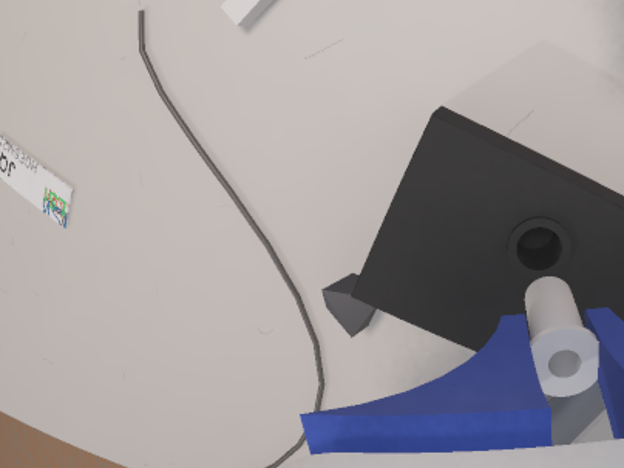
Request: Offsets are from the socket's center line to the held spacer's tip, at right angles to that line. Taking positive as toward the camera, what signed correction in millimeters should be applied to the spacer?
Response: +2.6 mm
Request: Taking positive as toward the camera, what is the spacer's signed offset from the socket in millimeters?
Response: -2.6 mm
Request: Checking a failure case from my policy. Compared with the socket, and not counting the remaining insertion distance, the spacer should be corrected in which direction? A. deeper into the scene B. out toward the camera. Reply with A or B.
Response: B
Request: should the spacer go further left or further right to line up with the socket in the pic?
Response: further right
